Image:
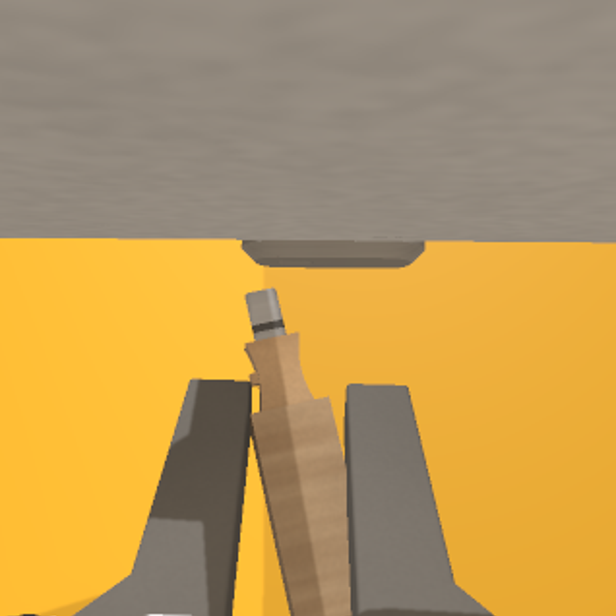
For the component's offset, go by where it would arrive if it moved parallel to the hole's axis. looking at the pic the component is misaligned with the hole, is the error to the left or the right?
to the left
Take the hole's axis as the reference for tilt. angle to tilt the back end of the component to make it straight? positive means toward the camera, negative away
-4°
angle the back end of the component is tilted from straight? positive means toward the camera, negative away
+4°
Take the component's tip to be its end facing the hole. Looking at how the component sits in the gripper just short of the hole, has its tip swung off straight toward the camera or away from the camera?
Its tip has swung 4° away from the camera.
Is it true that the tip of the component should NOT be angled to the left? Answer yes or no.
yes
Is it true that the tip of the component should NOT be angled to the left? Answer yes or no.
yes
